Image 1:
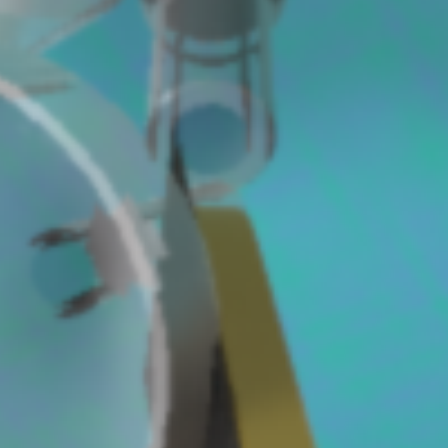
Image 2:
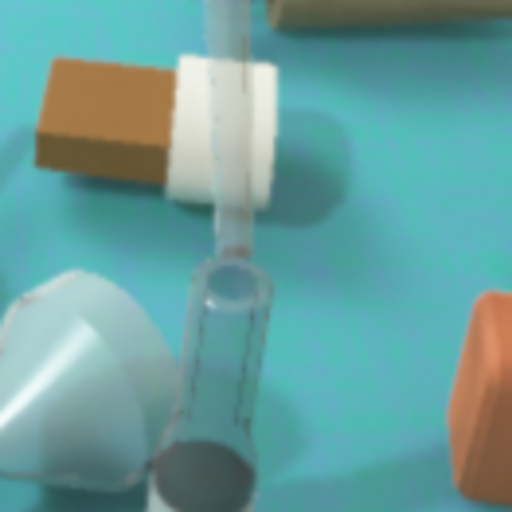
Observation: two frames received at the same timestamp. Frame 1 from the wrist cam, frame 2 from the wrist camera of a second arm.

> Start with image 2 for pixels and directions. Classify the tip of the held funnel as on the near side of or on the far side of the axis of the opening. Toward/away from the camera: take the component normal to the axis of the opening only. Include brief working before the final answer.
Image 2: tip at [235, 254], opening at [232, 282]
Image 1: tip at [217, 209], opening at [210, 139]
Let g be the gap along the axis, d the offset away from image 2's camera, and s the offset to the right in image 2
s ≈ -0.2 mm
In image 2 it looks 4.1 mm out along the axis: 0.76 g + 0.65 d = 4.1
In image 1 it looks 6.6 mm out along the axis: 0.46 g - 0.85 d - 0.25 s = 6.6
Solving: g = 8.2 mm, d = -3.3 mm
So: Near side
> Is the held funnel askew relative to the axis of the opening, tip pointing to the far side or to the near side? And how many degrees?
25° to the near side
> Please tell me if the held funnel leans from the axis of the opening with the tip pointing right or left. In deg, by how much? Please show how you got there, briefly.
Tip at [235, 254]
30 mm back along its center line: [228, 50]
If it were straight, that would be at [259, 85]
The difference has a component of 36.5 px left
At about 7.13 px/mm, that's 36.5 / 7.13 = 5.1 mm
Its rear end leans asin(5.1 / 30) = 10° that way, so its tip points right
So: 10° right
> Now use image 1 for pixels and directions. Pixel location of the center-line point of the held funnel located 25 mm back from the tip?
[129, 245]
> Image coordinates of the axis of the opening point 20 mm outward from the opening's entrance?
[208, 243]
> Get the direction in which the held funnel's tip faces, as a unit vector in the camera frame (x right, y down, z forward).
[0.46, -0.10, 0.88]
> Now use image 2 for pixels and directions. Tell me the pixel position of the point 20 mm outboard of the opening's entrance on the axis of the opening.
[247, 177]
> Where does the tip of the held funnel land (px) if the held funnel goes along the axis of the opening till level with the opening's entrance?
[229, 296]
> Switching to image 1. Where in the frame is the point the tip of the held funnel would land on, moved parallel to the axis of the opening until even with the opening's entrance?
[217, 168]
